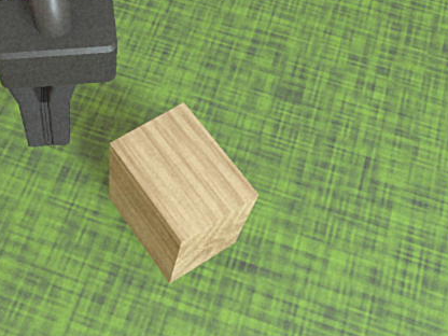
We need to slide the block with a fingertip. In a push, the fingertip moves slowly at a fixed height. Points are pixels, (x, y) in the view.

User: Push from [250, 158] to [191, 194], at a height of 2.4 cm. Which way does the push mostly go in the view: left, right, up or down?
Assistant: left

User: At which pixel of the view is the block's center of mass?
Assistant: [176, 196]

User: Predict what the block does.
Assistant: It slides along with almost no turn.
